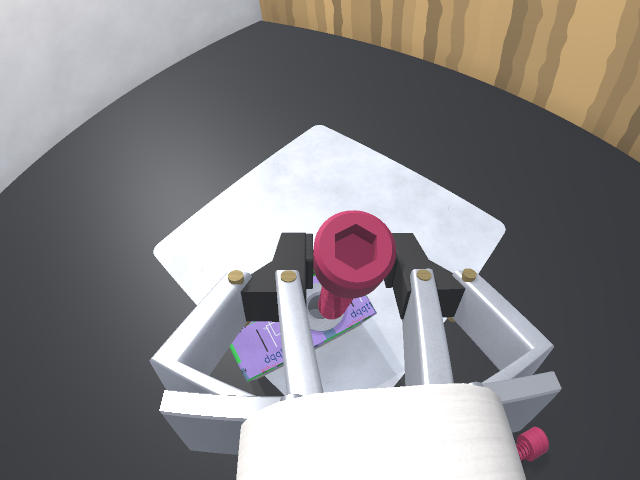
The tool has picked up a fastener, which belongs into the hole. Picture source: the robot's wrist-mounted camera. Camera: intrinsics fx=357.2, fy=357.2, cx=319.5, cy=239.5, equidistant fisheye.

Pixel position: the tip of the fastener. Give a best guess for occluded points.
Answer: [331, 306]
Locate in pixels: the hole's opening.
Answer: [320, 306]
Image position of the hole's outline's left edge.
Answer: [308, 306]
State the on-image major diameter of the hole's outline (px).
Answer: 25 px
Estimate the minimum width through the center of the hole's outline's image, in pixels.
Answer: 24 px
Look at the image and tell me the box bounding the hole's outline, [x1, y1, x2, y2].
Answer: [308, 294, 332, 318]
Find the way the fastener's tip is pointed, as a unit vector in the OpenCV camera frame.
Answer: [-0.04, 0.35, 0.94]
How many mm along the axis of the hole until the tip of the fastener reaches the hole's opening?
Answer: Hard to tell from nearly end-on: about 29 to 54 mm. A side view would settle it.
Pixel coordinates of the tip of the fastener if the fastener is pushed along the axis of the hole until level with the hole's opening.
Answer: [326, 315]
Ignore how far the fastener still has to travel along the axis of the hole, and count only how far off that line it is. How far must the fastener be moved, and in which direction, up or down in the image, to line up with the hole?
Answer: 6.3 mm up
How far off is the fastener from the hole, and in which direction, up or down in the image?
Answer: 6.3 mm down
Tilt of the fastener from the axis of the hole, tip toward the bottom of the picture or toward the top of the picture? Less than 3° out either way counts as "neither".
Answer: neither
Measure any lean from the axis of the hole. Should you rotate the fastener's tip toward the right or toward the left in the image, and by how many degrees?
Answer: Toward the left, 2°
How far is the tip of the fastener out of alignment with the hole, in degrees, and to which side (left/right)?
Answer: 2 degrees, right
